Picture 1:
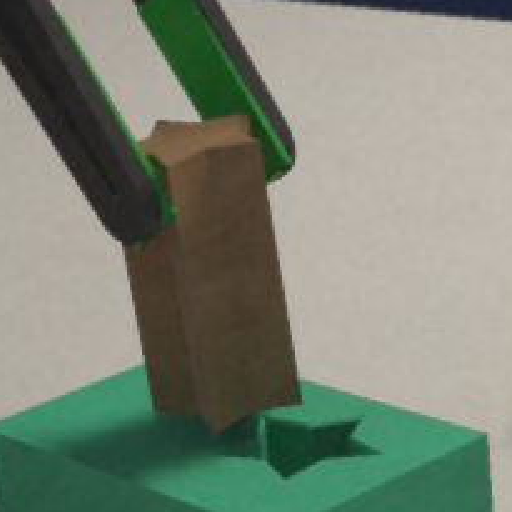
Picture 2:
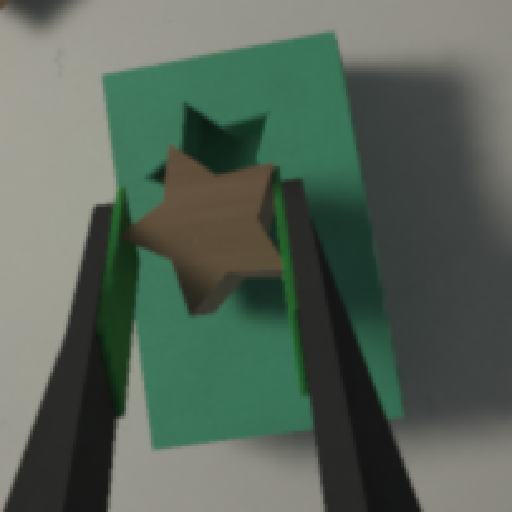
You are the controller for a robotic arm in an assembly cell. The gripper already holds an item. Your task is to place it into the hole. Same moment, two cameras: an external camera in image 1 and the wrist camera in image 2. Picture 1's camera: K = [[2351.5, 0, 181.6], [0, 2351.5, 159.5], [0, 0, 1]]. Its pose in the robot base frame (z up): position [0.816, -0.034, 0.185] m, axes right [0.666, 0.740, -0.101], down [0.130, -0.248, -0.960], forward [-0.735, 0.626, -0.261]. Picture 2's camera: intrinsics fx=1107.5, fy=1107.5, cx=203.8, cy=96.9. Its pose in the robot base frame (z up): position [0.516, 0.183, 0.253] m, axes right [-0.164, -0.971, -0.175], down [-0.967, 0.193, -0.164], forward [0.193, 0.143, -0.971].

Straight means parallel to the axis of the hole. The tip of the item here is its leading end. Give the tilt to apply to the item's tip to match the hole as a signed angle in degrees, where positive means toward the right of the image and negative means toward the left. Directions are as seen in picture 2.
+5°

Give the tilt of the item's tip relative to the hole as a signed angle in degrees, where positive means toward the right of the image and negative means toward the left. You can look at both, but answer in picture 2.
-5°

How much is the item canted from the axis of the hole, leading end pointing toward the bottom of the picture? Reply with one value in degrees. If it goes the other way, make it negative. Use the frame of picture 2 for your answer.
1

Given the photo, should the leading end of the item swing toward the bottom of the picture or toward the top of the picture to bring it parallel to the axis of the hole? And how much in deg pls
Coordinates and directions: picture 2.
up, 1°

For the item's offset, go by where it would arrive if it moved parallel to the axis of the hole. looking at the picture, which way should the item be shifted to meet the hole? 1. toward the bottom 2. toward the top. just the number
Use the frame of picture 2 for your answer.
2

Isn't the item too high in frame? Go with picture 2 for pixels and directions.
No

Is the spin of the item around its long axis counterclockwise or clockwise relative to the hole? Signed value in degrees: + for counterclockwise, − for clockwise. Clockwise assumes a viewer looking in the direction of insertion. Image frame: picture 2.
-1
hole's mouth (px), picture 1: (300, 443)
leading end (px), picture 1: (233, 397)
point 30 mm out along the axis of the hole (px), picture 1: (284, 273)
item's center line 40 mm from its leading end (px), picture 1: (194, 180)
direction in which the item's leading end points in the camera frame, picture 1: [0.17, 0.93, 0.32]
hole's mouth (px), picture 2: (217, 165)
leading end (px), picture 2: (227, 241)
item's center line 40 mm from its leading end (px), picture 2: (211, 228)
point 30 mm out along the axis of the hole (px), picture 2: (189, 147)
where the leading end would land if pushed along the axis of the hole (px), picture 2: (231, 242)
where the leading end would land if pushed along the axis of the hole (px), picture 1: (236, 423)

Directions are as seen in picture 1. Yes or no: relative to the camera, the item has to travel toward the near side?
Yes

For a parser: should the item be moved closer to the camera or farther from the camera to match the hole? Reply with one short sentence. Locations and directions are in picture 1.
It should be moved closer to the camera.
